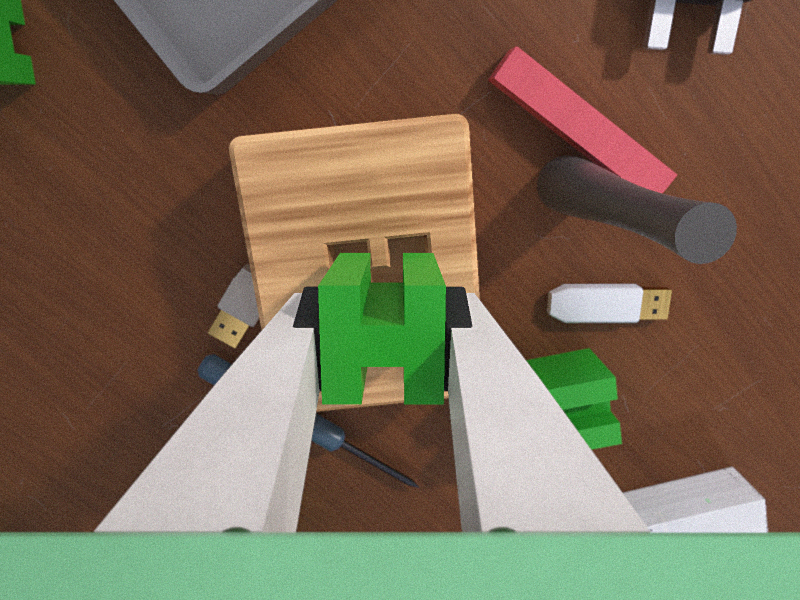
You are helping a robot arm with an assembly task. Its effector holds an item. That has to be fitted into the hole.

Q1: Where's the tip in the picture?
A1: (387, 298)
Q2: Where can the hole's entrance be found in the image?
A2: (382, 289)
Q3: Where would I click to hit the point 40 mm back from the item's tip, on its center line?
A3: (383, 336)
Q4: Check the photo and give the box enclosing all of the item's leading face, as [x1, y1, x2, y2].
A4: [340, 252, 433, 342]
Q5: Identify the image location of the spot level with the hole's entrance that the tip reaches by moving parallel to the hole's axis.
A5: (386, 291)
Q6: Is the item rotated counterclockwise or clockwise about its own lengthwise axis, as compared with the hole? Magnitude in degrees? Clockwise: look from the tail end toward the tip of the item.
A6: Clockwise, 6 deg
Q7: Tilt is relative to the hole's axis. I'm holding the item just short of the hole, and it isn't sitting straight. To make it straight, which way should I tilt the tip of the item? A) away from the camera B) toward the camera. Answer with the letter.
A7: B
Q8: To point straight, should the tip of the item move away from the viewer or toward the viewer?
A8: toward
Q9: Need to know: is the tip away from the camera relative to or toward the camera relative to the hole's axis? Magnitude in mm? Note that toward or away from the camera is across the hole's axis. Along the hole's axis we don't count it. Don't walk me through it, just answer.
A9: Away, 0.7 mm
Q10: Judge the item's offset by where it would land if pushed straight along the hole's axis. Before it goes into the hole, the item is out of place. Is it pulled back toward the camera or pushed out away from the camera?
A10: Pushed out
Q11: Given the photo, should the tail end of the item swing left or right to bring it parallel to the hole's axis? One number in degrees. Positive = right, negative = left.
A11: 1
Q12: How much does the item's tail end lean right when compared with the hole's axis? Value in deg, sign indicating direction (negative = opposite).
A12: -1
